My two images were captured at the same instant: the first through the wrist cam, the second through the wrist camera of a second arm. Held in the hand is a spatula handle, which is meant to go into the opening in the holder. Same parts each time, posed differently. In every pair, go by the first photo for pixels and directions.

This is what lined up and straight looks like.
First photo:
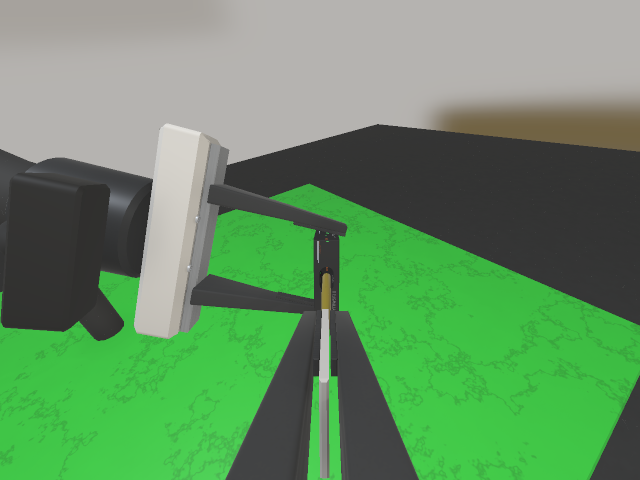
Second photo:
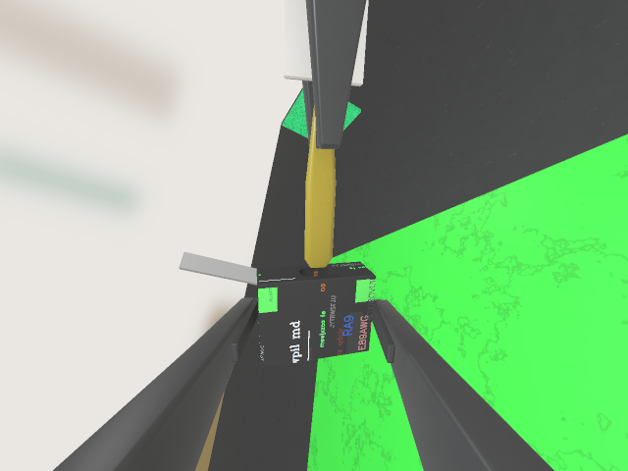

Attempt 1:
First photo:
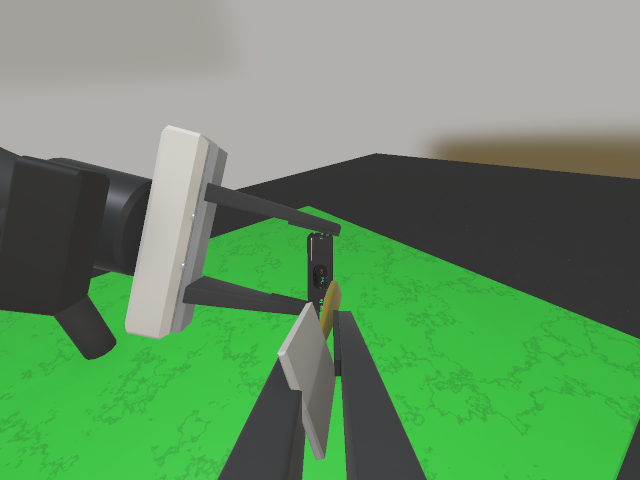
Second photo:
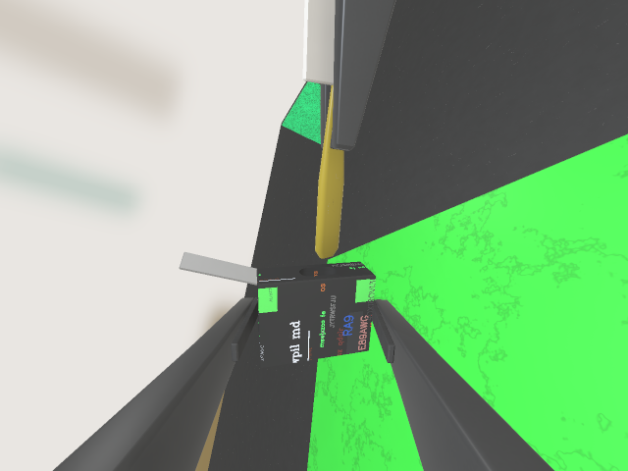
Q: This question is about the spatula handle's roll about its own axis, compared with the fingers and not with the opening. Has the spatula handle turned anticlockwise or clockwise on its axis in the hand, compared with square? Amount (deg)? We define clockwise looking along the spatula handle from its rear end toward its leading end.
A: anticlockwise, 19°

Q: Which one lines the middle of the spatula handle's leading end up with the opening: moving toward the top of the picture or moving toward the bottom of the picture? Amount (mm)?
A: up, 6.8 mm

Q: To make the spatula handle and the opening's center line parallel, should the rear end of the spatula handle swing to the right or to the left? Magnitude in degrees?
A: right, 6°

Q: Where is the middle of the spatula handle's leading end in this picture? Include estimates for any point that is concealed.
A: [336, 287]

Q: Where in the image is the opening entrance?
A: [320, 276]

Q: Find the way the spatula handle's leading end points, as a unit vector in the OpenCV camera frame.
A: [0.11, -0.10, 0.99]
